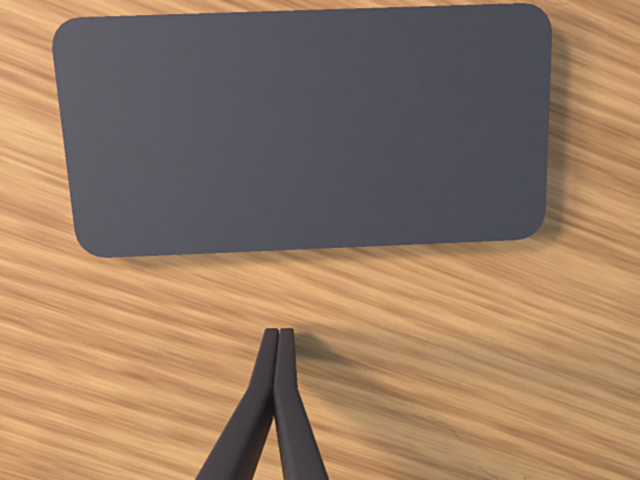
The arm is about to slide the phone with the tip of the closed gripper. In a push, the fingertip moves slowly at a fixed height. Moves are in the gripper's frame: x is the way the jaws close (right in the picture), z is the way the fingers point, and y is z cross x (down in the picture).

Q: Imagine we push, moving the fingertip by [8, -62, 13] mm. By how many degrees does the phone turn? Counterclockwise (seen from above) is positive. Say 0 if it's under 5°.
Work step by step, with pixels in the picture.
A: The push goes from [279, 344] to [302, 157].
In the picture, it goes mostly up.
The center of mass is at [309, 135].
The push's line passes through the center of mass.
Pushing up, through the center of mass, slides it with almost no turn.
Answer: 0
